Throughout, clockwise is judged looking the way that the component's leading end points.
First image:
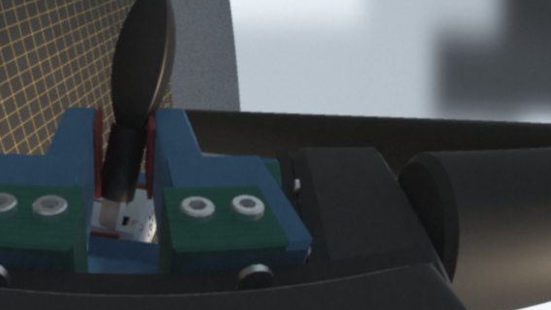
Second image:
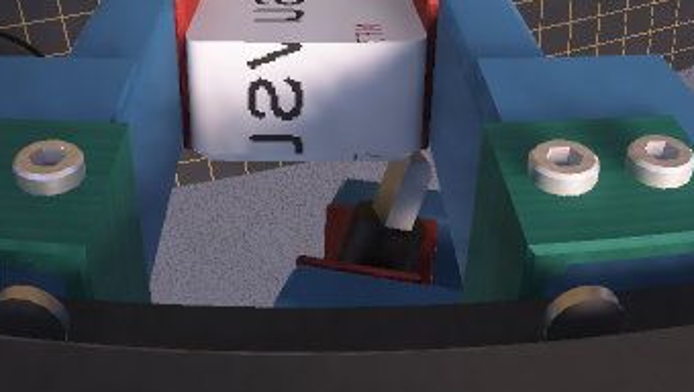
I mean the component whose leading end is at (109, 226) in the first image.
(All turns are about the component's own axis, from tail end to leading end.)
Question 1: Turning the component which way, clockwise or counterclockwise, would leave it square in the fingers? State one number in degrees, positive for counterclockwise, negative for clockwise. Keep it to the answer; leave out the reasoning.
27
